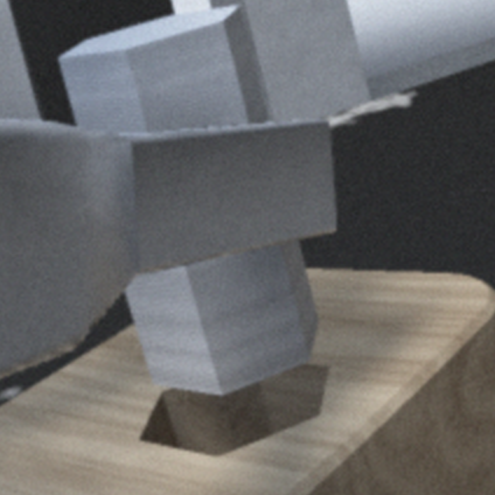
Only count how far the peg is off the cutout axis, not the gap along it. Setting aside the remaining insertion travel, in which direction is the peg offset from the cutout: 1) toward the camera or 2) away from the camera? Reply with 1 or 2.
2
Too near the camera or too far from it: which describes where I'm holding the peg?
Too far from it.
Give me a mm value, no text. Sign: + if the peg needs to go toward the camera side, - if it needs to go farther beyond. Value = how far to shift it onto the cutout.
1.0
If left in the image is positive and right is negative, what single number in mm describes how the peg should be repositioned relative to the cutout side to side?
+1.8 mm
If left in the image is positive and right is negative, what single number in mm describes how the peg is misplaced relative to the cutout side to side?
-1.8 mm
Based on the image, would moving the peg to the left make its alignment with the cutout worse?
No
